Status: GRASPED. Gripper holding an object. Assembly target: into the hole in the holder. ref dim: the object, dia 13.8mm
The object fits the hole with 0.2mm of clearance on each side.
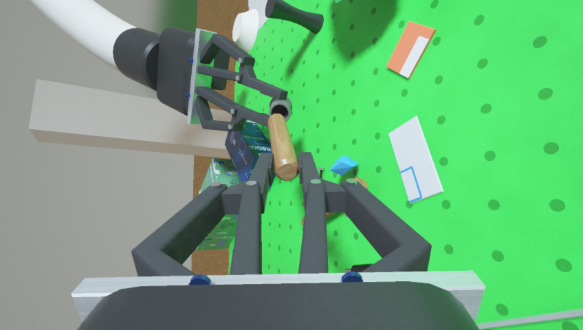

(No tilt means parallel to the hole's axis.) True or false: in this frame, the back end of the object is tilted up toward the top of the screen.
False
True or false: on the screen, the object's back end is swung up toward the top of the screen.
False
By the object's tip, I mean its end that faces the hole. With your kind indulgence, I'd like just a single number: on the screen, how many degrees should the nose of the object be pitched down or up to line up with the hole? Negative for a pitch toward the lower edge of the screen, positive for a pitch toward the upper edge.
-6°
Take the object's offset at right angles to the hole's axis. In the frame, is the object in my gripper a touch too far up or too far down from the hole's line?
down
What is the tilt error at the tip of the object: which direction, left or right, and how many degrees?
Left, 7°
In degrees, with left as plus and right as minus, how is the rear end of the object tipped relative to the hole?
-7°
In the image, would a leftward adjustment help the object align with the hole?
No
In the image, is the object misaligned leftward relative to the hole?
Yes
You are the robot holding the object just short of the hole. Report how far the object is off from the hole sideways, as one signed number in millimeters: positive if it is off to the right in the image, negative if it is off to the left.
-2 mm
